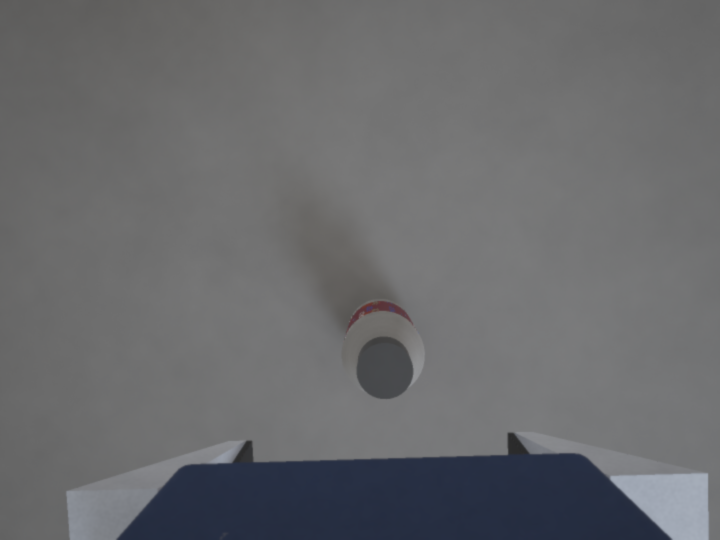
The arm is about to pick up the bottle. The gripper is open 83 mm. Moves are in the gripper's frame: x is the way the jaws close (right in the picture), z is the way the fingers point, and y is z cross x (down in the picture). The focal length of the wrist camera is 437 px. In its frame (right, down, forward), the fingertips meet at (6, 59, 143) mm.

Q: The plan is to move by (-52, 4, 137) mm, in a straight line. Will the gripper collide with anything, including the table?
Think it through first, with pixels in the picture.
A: Path of the gripper's tip: (379, 449) to (295, 361)
Height above the table: 181 mm to 45 mm
After 78 mm, a finger hits the bottle at (405, 378).
Answer: Yes.

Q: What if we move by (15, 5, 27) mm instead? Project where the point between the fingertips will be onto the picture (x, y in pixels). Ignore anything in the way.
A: (418, 428)

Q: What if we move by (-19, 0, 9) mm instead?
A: (323, 438)

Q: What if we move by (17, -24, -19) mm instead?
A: (438, 393)

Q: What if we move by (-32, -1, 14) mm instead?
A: (290, 429)

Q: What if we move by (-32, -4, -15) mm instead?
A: (270, 462)

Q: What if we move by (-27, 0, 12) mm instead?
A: (302, 436)

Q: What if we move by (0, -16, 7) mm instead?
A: (377, 394)

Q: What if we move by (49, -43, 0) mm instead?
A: (525, 312)
